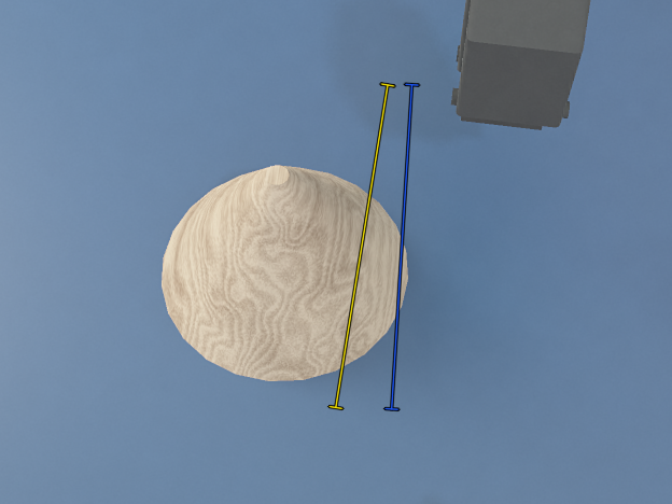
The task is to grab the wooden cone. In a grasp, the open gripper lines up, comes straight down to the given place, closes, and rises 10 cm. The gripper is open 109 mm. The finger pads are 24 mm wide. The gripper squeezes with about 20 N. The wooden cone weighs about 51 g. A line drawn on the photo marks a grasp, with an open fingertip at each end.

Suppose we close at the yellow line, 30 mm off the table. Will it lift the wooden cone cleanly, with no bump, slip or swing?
No.
